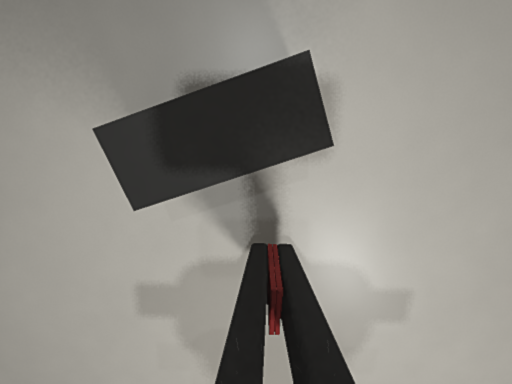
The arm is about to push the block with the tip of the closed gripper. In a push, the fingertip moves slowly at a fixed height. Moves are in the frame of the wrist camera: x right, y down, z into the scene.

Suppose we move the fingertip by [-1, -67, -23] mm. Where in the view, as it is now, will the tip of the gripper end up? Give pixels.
[270, 122]

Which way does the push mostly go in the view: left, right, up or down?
up

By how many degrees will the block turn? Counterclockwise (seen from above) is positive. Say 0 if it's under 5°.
34

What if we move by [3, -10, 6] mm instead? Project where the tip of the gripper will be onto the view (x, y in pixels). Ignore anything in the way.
[276, 241]

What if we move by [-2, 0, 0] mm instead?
[267, 262]

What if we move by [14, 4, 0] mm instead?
[299, 269]

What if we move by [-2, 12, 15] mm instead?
[265, 277]

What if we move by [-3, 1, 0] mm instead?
[266, 264]

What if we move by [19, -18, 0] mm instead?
[307, 226]

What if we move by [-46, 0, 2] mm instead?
[184, 261]
